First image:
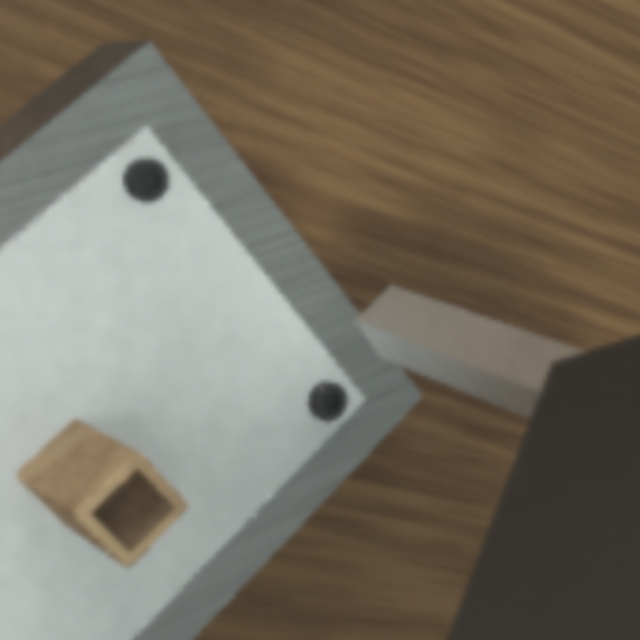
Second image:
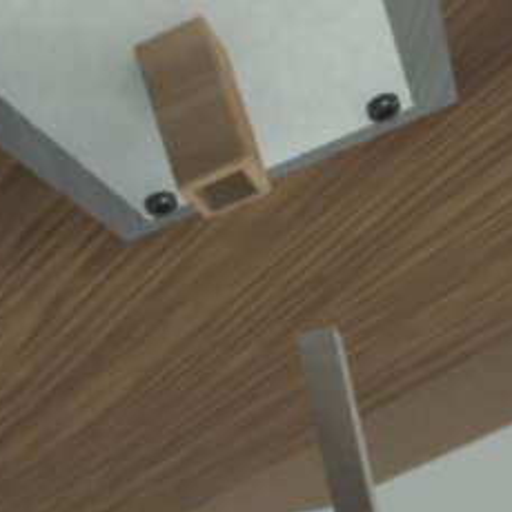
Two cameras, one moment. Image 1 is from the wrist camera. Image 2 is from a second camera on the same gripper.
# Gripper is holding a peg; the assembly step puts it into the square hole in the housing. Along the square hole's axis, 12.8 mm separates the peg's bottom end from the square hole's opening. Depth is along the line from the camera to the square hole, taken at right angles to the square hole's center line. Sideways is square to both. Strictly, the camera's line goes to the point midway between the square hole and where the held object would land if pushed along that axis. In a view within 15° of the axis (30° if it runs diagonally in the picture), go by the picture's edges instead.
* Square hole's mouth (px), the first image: [133, 510]
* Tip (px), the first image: [386, 321]
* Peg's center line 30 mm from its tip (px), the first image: [523, 372]
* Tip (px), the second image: [318, 334]
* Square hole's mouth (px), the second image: [226, 191]
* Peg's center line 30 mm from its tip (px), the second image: [350, 483]
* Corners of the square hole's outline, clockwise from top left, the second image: [191, 191], [242, 169], [260, 192], [212, 212]
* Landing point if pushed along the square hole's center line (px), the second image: [299, 274]
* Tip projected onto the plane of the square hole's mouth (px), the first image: [340, 308]
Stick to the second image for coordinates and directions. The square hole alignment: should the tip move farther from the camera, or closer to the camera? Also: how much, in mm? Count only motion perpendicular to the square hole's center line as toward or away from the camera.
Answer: Closer, 39.1 mm
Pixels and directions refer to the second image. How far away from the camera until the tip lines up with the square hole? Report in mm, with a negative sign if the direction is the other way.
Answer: -39.1
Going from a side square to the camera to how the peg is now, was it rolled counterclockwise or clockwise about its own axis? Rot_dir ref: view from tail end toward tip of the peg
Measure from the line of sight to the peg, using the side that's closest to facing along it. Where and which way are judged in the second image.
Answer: Counterclockwise
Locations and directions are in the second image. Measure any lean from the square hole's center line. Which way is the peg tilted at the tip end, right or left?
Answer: Right
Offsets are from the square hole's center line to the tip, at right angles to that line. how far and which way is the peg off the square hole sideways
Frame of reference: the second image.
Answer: 7.5 mm right
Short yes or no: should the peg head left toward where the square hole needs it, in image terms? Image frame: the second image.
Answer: Yes
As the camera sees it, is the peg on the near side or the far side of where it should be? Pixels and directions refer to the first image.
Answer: the far side
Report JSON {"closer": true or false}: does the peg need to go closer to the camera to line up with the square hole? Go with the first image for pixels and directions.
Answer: {"closer": true}
